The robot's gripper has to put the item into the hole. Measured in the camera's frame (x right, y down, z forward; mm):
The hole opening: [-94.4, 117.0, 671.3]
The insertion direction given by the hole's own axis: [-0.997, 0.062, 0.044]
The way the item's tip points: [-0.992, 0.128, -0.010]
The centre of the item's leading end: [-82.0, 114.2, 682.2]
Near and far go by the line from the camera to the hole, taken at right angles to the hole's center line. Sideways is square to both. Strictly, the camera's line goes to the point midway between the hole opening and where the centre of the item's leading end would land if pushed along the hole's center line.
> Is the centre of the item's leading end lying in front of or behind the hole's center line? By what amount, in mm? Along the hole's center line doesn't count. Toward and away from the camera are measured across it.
10.9 mm behind

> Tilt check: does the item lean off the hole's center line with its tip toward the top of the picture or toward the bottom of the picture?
Down

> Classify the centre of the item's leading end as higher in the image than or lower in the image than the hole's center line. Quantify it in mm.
3.8 mm higher
